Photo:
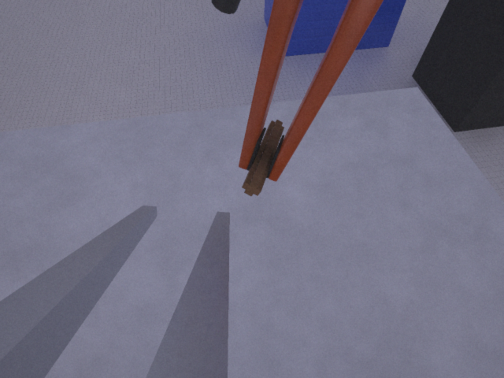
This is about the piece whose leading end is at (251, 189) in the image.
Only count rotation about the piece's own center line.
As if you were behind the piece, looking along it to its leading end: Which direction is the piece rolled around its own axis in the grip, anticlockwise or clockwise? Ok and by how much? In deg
10° anticlockwise
